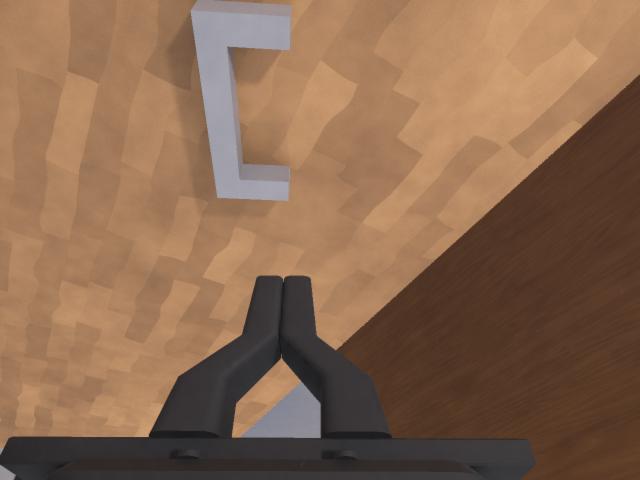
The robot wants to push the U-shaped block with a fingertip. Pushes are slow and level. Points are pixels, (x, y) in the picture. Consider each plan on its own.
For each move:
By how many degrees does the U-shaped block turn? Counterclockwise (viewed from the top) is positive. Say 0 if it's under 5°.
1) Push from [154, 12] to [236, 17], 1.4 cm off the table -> -19
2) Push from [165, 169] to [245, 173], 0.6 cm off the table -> 20
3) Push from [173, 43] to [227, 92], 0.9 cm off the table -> -16
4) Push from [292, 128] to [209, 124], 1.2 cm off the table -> -11
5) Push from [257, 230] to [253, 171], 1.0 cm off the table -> 0
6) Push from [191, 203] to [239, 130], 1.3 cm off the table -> 21
